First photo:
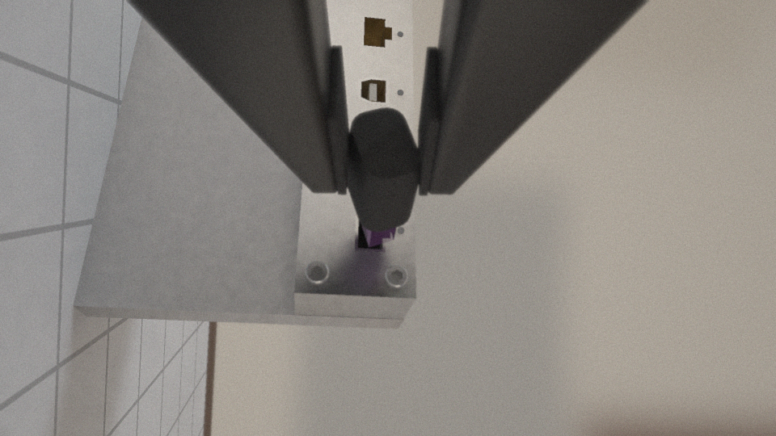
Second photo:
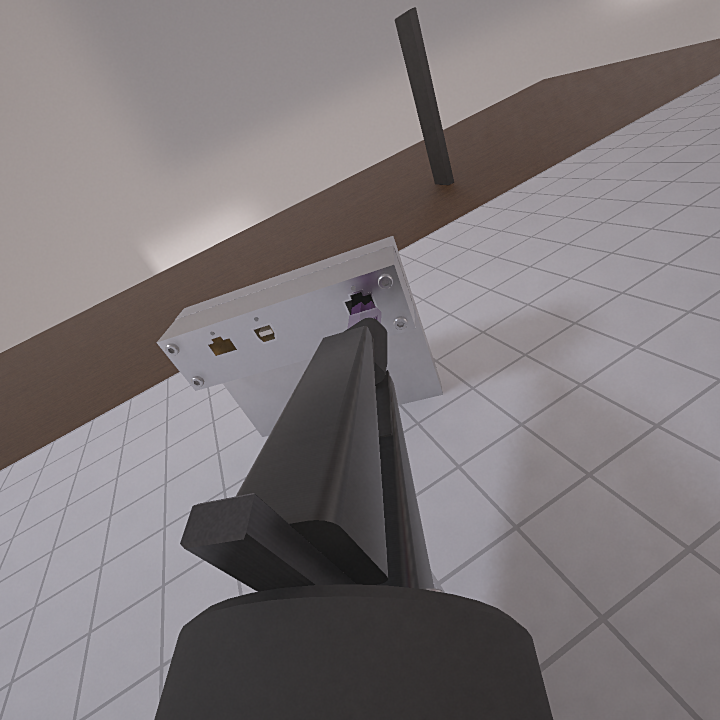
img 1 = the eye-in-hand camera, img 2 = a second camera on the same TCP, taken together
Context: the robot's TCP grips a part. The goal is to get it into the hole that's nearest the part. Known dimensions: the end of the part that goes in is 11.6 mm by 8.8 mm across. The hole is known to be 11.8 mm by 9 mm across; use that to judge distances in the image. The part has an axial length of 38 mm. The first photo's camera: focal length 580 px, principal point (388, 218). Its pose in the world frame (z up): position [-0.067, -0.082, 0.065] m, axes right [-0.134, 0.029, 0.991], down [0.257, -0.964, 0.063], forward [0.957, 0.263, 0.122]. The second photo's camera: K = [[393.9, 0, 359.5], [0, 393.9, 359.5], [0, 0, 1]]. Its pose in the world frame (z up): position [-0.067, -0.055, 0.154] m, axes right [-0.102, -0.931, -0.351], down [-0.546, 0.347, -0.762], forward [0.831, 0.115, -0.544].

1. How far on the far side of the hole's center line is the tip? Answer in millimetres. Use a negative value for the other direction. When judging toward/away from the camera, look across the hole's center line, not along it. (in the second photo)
-1.2
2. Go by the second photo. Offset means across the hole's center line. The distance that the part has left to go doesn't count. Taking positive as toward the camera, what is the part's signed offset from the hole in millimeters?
+1.2 mm
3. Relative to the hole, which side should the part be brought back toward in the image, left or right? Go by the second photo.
Left
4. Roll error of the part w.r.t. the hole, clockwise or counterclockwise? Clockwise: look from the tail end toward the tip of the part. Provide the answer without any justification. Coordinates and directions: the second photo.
Counterclockwise
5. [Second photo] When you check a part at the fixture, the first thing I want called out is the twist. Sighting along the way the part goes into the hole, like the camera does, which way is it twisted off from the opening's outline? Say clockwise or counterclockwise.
counterclockwise
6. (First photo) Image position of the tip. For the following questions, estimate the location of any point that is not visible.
(374, 224)
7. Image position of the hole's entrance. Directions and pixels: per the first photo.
(370, 228)
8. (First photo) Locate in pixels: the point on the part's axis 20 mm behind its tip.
(379, 186)
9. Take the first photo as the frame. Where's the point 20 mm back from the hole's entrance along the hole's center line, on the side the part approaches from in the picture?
(379, 196)
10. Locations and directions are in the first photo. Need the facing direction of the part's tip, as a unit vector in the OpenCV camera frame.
[-0.08, 0.44, 0.90]
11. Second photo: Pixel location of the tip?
(365, 313)
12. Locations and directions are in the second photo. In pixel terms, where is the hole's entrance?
(360, 304)
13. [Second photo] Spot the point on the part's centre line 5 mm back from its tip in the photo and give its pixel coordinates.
(364, 320)
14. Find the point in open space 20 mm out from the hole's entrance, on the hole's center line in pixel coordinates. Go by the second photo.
(357, 329)
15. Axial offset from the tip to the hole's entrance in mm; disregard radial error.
9.3 mm
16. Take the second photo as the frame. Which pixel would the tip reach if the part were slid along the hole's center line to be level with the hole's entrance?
(366, 302)
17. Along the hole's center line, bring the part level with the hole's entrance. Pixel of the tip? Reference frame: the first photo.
(370, 238)
